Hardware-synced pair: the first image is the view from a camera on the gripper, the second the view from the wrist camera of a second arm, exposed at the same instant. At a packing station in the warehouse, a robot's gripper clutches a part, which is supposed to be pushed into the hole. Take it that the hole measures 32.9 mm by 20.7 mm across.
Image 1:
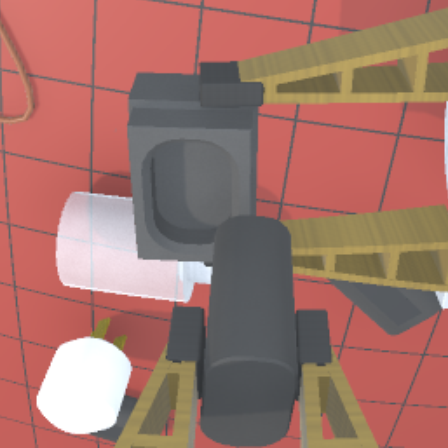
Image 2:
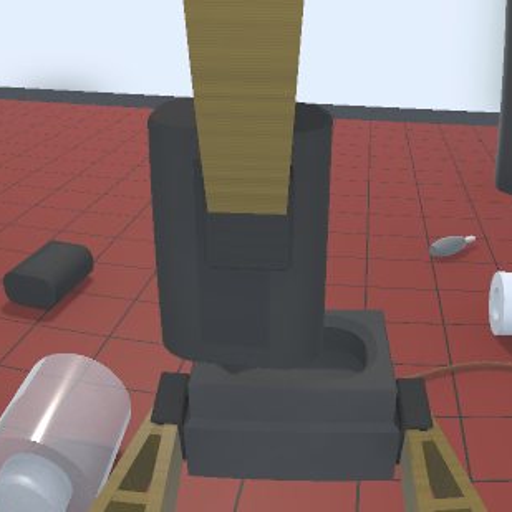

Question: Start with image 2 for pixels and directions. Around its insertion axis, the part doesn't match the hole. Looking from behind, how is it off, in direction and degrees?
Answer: Clockwise by 4°

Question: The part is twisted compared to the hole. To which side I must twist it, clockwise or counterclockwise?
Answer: Counterclockwise

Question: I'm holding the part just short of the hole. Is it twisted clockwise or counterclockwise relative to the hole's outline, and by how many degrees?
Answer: Clockwise, 4 degrees.

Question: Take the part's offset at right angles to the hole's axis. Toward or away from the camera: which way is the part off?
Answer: Toward the camera

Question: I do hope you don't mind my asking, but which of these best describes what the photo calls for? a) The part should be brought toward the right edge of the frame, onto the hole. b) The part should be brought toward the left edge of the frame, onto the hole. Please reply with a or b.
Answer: a

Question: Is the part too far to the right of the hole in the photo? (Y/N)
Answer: N

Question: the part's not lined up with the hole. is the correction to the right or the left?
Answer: to the right

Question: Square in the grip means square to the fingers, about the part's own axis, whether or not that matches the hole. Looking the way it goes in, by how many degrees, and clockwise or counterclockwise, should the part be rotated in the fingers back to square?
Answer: It should be rotated 4° counterclockwise back to square.
